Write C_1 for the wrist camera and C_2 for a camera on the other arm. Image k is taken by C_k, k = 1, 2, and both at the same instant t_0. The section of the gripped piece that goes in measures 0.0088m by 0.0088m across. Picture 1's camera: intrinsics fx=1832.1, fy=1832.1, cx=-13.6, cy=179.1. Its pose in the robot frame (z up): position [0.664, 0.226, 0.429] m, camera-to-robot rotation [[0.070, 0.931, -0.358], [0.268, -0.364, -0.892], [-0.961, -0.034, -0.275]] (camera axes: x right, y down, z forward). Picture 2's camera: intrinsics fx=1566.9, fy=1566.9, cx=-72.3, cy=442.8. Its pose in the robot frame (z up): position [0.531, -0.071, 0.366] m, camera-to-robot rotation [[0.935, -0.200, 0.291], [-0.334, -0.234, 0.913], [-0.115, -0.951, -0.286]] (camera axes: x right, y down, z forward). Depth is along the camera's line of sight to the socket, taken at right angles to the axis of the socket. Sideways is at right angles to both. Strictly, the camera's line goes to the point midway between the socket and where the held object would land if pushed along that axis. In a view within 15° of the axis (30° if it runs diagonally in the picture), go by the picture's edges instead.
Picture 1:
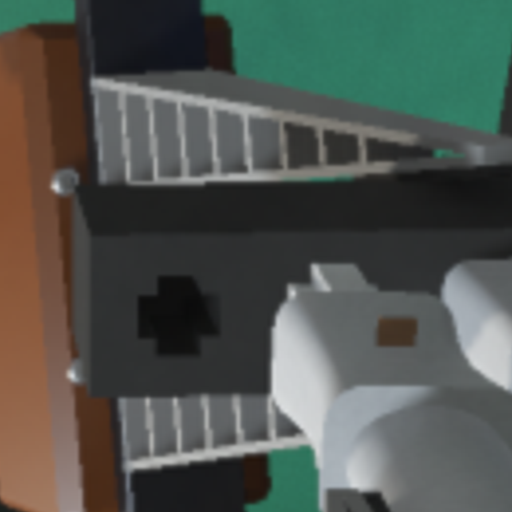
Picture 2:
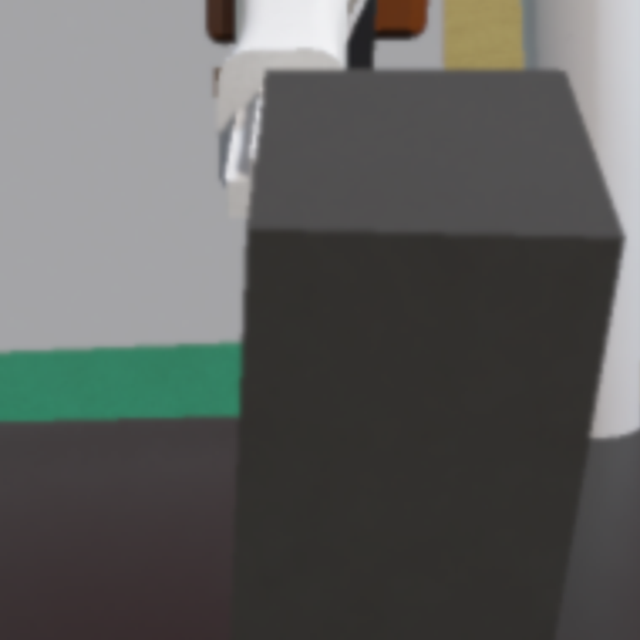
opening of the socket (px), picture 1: (179, 315)
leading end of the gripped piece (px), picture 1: (330, 303)
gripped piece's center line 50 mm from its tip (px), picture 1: (442, 489)
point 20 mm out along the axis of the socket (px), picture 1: (201, 367)
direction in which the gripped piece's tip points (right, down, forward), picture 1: [0.01, -0.22, 0.98]
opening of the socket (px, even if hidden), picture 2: (398, 209)
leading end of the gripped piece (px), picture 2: (272, 198)
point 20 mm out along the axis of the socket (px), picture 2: (391, 115)
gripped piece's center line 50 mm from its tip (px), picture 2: (291, 23)
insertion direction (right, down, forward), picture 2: [-0.22, 0.53, -0.82]
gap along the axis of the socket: 29.6 mm
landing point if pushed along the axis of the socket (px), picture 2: (259, 344)
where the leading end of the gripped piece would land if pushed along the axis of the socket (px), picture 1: (279, 235)
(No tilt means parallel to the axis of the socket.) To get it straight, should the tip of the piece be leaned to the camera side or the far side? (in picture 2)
Lean it 2° to the camera side.
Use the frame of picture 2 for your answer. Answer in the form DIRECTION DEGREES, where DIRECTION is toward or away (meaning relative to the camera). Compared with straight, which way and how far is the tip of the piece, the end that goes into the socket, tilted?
away 2
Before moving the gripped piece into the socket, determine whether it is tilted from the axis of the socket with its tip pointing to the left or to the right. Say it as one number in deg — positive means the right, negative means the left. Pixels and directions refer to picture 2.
-1
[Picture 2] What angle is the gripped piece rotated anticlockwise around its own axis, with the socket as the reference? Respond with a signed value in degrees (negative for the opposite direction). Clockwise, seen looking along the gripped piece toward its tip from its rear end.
-2
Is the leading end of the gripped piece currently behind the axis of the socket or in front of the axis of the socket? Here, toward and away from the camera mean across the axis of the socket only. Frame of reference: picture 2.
behind
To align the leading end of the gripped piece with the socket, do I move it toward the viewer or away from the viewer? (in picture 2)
toward
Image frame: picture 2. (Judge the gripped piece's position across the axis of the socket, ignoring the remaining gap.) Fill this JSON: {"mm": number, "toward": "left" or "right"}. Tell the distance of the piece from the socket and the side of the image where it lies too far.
{"mm": 10.4, "toward": "left"}
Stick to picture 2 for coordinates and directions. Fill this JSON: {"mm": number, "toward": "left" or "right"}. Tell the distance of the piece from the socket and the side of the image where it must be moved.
{"mm": 10.4, "toward": "right"}
